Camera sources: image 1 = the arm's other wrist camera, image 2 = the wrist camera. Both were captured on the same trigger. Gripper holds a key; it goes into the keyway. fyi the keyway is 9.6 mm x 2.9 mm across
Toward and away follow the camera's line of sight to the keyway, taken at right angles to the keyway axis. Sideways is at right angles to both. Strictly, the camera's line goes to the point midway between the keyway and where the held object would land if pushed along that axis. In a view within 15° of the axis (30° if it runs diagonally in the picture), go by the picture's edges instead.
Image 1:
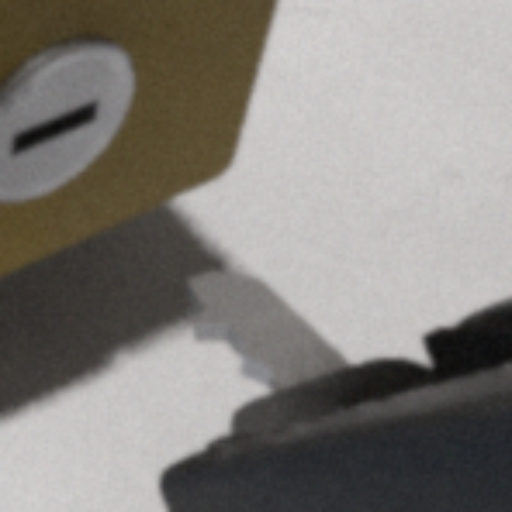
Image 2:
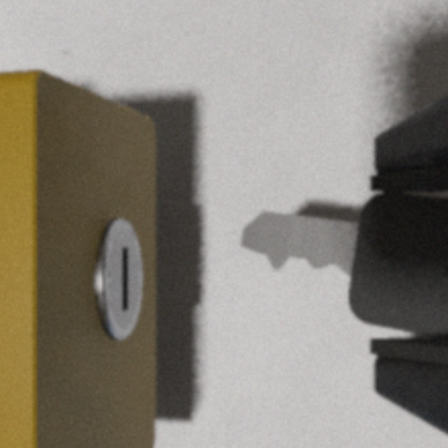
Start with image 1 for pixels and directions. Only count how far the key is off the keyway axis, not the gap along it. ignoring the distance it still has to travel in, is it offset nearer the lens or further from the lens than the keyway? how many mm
further from the lens, 11.5 mm
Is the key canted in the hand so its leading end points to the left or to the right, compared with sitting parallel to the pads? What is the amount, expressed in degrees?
right, 9 deg
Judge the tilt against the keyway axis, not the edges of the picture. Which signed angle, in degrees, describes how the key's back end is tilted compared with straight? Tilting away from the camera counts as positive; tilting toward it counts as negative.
-17°
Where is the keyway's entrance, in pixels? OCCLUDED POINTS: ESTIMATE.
[54, 127]
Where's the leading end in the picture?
[200, 284]
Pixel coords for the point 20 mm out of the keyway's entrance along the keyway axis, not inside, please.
[186, 267]
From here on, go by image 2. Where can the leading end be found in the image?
[244, 237]
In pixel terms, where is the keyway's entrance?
[124, 279]
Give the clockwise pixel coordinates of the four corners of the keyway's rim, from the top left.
[121, 247], [127, 247], [127, 310], [121, 311]
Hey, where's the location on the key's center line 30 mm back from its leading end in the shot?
[437, 266]
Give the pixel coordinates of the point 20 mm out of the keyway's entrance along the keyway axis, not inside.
[255, 279]
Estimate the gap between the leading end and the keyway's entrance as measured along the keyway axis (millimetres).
16.4 mm
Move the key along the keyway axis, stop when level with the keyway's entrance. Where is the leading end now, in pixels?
[143, 238]
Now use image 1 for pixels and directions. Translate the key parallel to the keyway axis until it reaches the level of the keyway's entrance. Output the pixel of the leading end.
[97, 175]
